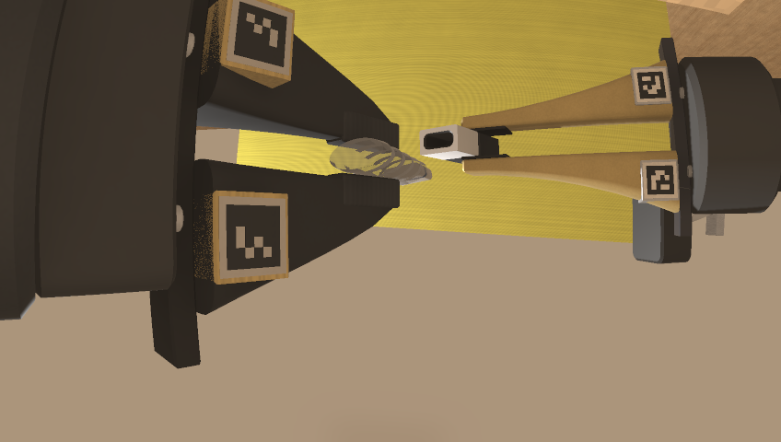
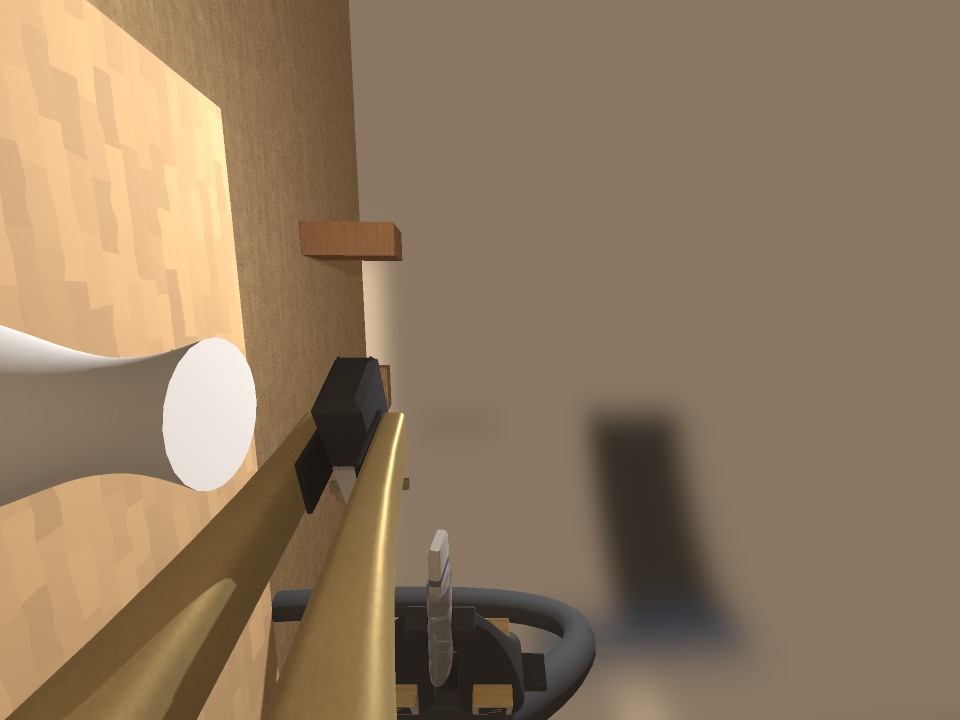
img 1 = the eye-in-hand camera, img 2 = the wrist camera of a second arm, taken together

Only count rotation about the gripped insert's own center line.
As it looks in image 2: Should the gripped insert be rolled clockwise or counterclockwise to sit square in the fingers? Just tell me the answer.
counterclockwise
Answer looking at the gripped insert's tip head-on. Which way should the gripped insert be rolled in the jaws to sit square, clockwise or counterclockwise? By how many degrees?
counterclockwise, 10 deg
